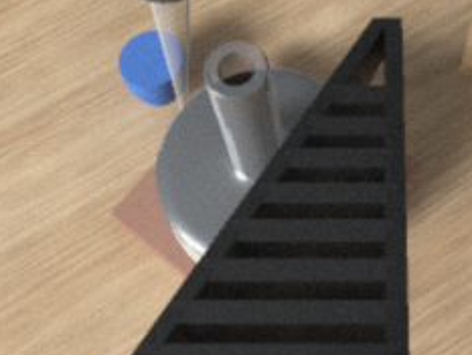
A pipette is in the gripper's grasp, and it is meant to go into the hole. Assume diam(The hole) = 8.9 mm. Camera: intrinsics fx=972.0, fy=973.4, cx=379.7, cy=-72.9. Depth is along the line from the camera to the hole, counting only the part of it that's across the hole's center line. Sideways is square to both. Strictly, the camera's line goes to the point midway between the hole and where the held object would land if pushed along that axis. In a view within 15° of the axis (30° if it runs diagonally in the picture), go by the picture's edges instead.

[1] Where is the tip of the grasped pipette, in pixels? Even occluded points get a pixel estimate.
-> (184, 107)
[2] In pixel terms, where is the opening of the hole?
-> (236, 68)
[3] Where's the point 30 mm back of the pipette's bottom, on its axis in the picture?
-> (174, 33)
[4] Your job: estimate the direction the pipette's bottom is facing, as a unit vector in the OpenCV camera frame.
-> [-0.10, 0.59, 0.80]
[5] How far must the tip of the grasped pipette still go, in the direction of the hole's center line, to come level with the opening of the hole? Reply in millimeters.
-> 16.5 mm
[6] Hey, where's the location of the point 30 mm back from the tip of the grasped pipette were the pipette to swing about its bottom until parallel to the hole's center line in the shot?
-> (157, 39)
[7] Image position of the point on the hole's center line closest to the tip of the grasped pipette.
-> (227, 35)
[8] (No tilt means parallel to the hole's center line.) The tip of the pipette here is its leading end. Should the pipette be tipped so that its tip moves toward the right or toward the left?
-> Its tip should move toward the right.
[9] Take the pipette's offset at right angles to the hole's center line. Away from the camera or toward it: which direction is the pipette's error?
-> Toward the camera.
